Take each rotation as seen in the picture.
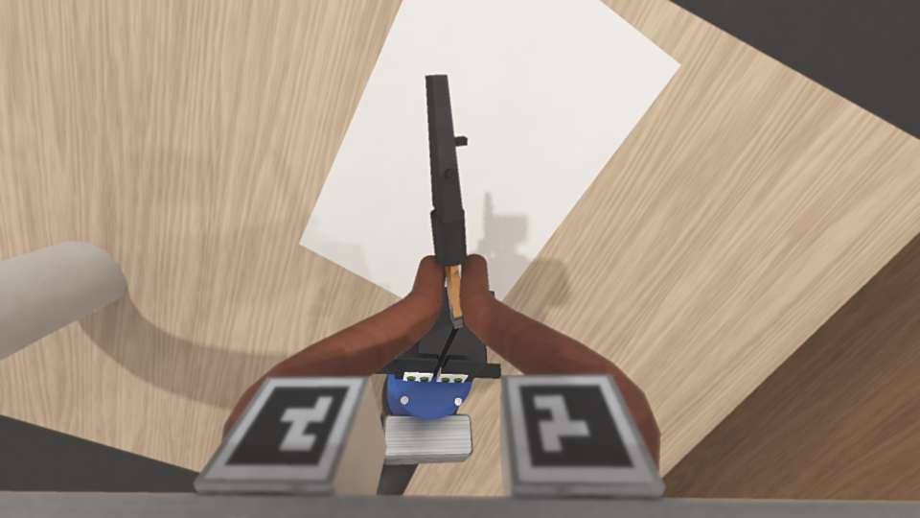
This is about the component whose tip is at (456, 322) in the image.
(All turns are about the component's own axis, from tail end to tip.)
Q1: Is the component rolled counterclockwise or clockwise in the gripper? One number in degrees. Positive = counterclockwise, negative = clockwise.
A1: 18
